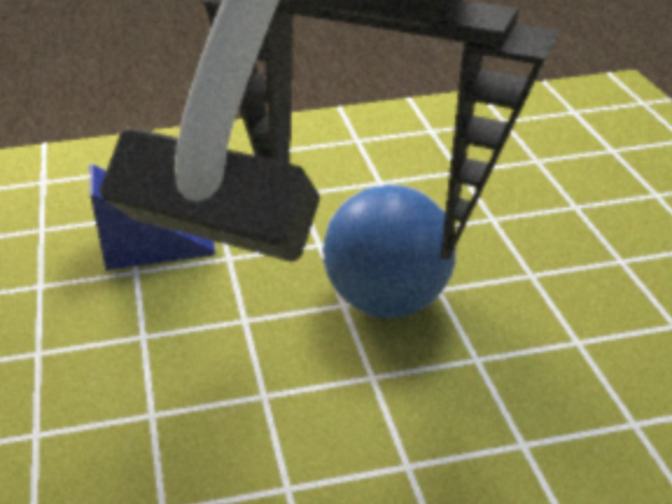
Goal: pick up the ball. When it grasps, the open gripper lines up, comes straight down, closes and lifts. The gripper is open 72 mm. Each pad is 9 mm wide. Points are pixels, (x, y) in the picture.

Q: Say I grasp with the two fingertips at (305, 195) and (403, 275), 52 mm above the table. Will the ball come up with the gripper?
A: No
